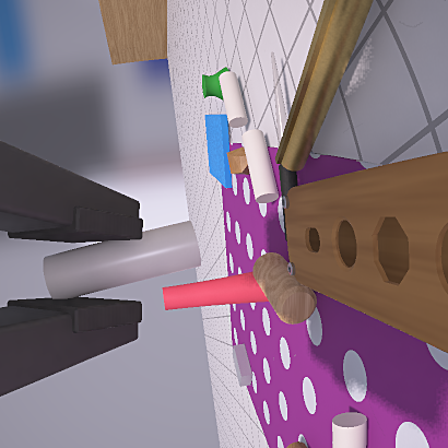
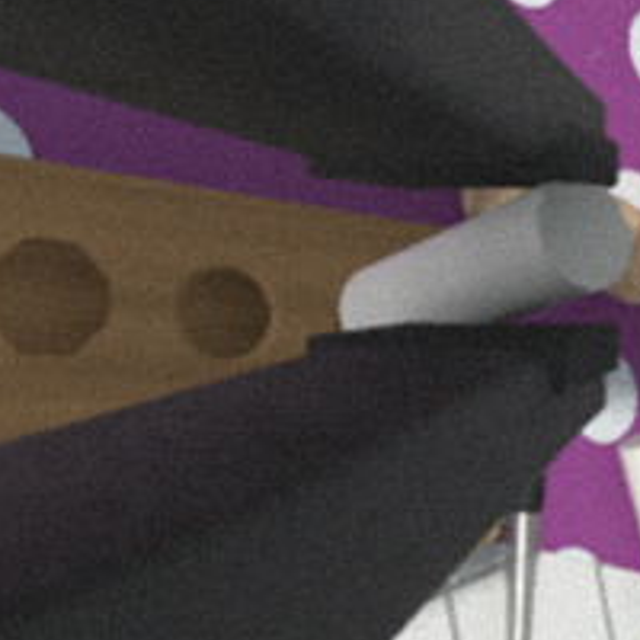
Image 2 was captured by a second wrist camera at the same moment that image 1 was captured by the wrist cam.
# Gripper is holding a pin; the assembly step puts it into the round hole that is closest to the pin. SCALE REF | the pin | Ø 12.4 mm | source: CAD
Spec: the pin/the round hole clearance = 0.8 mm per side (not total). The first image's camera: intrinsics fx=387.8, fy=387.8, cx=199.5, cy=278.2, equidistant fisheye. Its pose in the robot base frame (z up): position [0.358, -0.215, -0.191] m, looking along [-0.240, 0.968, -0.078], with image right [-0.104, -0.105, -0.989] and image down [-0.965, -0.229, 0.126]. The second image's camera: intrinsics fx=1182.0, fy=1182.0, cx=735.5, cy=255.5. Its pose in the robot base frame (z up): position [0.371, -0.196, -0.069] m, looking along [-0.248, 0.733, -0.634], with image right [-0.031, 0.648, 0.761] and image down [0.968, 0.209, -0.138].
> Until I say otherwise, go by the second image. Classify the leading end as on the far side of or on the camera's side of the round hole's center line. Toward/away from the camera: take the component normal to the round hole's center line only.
camera's side
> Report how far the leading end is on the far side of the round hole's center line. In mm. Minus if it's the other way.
-3
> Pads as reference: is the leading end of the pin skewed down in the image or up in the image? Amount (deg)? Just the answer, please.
down, 15°
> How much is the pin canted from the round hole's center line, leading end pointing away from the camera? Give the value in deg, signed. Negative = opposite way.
1
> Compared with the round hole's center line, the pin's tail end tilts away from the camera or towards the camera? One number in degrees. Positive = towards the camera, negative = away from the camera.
1
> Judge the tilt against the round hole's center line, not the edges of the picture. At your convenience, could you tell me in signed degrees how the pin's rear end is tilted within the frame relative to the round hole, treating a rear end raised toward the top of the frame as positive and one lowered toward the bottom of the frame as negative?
+7°
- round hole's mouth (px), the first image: (343,244)
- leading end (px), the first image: (194,243)
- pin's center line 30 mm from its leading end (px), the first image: (84,270)
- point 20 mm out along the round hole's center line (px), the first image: (279,251)
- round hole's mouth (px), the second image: (230,312)
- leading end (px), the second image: (385,314)
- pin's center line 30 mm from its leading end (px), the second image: (530,254)
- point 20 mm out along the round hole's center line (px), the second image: (300,297)
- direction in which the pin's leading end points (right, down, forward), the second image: [-0.72, 0.25, 0.65]
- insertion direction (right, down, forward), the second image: [-0.76, 0.14, 0.63]
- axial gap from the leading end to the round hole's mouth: 43 mm
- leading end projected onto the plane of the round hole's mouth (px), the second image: (219,345)
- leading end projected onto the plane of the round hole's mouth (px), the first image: (344,227)
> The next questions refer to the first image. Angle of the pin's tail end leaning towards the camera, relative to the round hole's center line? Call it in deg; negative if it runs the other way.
2
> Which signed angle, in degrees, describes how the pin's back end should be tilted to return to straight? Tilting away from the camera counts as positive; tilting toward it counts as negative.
+2°
